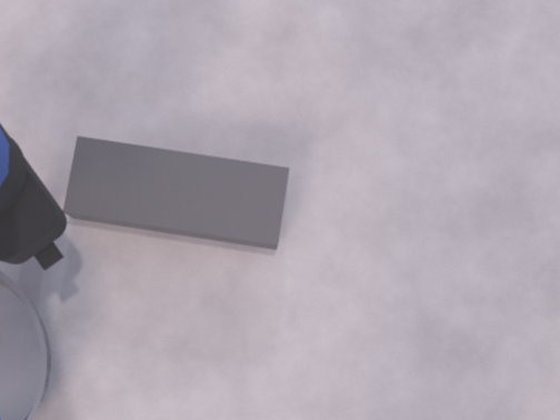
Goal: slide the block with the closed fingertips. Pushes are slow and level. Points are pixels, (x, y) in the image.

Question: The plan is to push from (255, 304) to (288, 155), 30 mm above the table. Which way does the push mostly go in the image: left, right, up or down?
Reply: up

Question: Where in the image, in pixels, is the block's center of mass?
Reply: (178, 193)

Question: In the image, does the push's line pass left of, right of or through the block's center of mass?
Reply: Right of it

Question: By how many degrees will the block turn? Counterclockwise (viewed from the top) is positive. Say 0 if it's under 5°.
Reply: 37
